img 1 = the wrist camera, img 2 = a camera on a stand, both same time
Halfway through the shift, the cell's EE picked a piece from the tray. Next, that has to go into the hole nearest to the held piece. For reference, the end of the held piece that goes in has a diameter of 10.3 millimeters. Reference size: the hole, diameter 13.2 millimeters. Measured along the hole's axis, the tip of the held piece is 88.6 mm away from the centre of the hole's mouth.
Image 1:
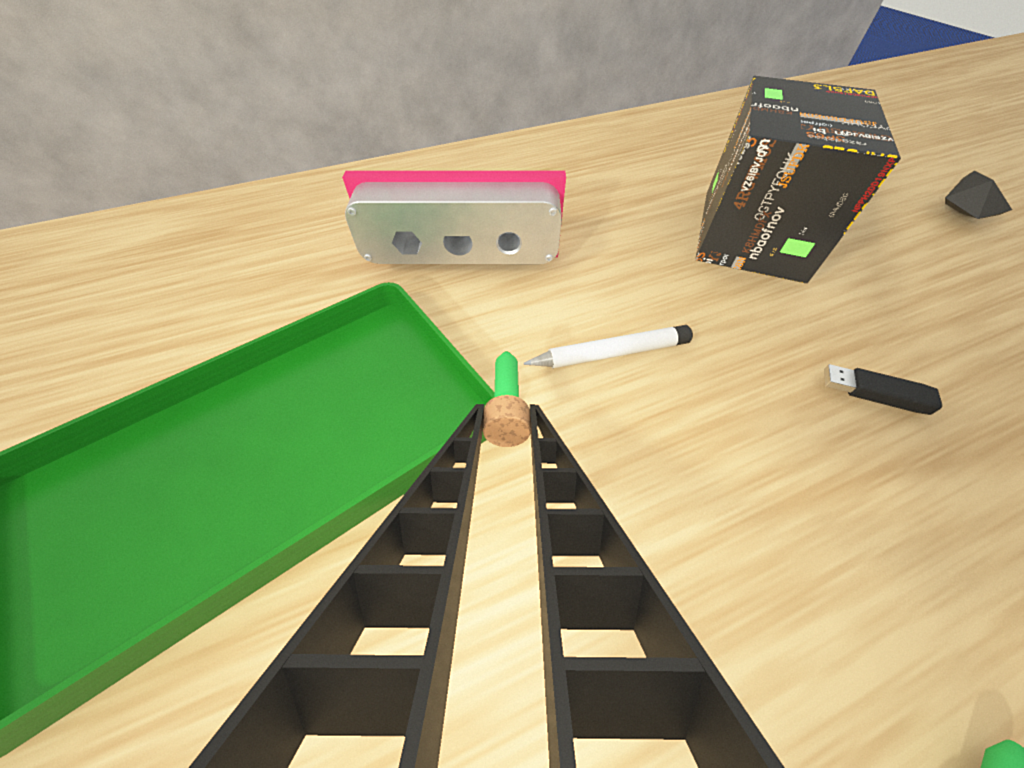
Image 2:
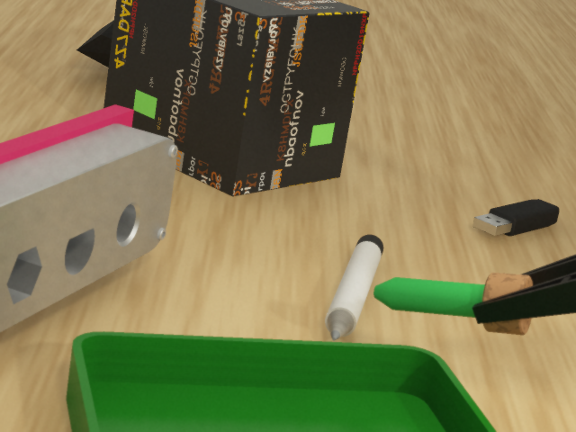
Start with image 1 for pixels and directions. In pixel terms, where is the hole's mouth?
[508, 243]
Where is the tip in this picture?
[506, 354]
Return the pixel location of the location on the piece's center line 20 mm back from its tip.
[506, 383]
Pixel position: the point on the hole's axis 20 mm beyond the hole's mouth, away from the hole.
[508, 264]
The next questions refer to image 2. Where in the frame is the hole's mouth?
[128, 224]
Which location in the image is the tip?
[375, 291]
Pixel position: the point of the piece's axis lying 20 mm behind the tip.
[437, 297]
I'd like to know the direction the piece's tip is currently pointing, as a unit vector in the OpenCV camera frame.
[-0.92, -0.06, 0.38]
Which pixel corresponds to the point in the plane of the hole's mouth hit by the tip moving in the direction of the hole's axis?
[129, 215]
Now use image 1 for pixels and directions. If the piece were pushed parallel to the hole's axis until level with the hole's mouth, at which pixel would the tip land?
[508, 238]
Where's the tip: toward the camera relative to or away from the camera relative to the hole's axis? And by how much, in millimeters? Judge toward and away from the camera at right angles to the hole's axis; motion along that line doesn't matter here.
toward, 3.2 mm
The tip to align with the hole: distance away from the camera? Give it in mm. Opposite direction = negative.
3.2
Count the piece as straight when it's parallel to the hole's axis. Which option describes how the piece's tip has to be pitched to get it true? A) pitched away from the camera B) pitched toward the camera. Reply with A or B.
B
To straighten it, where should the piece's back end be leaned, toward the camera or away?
It should be leaned away from the camera.
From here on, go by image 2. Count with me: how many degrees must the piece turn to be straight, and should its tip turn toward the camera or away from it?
3.5 degrees, toward the camera.
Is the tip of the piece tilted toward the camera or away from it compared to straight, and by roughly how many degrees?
Away from the camera, 3.5°
